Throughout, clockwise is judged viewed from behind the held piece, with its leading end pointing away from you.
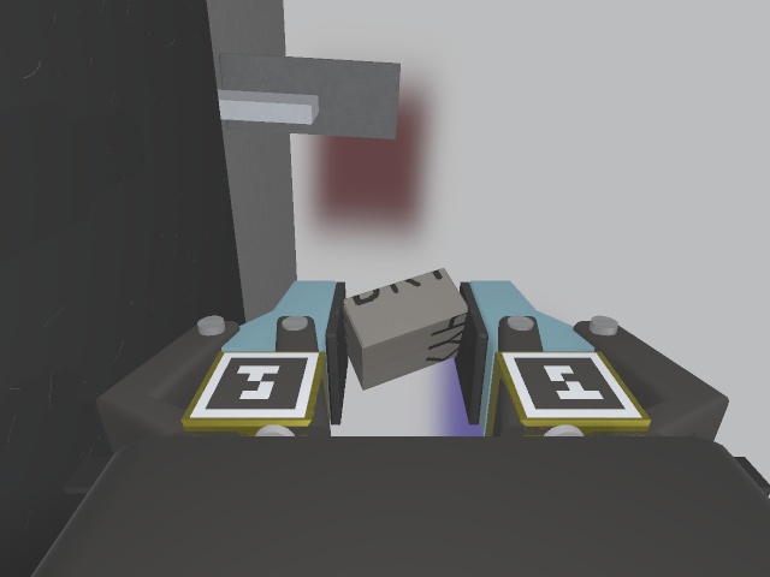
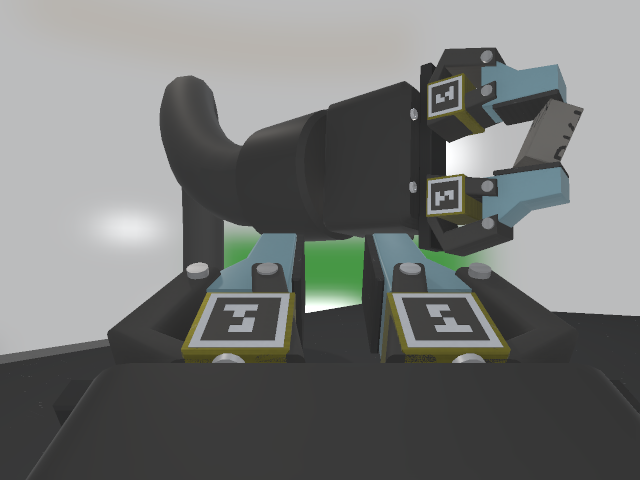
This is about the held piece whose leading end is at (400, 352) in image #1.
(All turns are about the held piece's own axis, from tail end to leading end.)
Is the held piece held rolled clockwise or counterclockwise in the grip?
Counterclockwise

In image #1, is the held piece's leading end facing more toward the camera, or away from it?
Away
